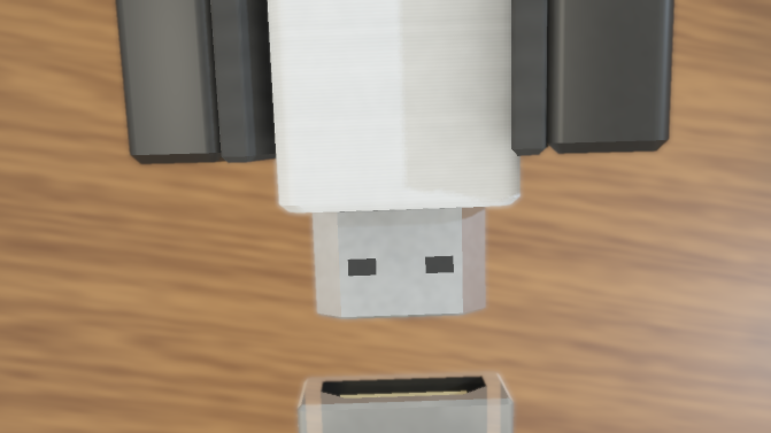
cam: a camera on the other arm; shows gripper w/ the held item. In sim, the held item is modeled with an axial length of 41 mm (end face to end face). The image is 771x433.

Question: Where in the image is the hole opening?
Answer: (403, 387)
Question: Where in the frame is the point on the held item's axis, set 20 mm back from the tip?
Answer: (394, 63)
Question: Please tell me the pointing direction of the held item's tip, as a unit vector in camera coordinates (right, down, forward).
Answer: [0.03, 0.98, 0.20]
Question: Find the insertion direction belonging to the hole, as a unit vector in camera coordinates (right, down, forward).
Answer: [0.03, 0.98, 0.20]
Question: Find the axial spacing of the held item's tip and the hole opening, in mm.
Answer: 7.2 mm
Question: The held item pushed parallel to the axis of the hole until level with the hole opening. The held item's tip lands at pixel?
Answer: (403, 394)
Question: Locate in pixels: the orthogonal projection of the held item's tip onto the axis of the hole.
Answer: (401, 306)
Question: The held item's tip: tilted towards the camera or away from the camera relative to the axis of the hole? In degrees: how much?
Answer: 0°
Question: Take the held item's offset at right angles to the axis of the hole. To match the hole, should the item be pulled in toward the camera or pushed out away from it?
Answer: Pushed out
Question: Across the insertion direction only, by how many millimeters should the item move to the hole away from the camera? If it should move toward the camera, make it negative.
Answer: +2.2 mm
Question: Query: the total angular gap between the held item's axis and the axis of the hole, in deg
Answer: 0°
